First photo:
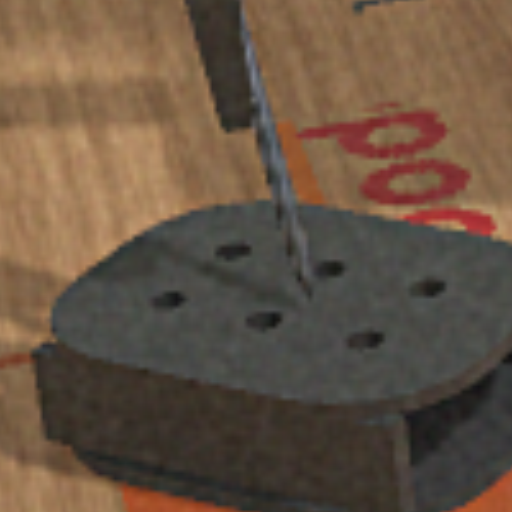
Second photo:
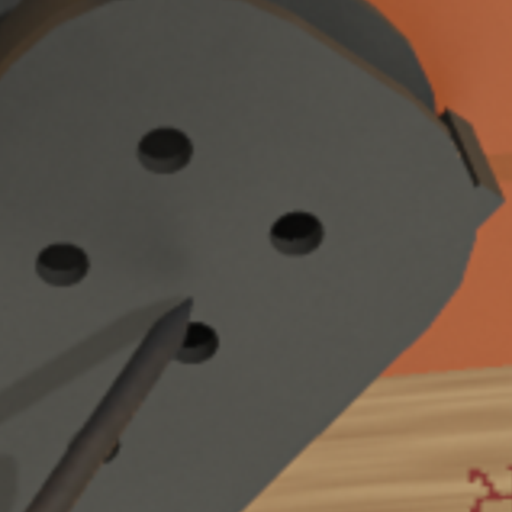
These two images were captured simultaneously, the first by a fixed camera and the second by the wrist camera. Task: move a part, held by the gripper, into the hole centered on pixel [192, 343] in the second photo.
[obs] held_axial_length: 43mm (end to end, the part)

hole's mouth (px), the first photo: [264, 320]
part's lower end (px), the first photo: [312, 300]
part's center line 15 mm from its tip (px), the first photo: [279, 181]
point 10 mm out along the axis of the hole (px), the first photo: [254, 246]
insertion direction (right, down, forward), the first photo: [0.11, 0.90, 0.42]
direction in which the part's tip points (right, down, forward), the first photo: [0.27, 0.96, -0.12]
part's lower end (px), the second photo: [191, 298]
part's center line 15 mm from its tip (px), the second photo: [109, 420]
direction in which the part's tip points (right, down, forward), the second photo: [0.52, -0.48, 0.70]
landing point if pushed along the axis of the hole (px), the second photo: [189, 287]
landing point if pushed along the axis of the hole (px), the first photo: [313, 312]
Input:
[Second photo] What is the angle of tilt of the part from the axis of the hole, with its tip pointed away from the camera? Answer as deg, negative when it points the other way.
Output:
-4
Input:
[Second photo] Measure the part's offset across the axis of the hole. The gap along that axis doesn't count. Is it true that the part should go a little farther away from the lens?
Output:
Yes
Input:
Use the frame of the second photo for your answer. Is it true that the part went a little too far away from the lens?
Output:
No
